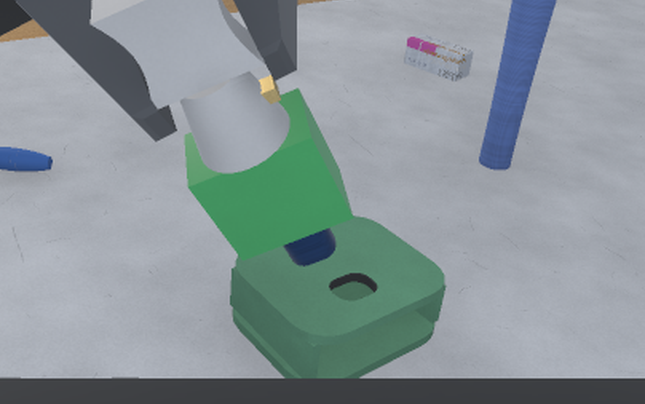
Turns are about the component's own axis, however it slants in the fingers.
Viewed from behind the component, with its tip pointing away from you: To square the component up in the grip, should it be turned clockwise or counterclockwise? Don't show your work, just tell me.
Counterclockwise
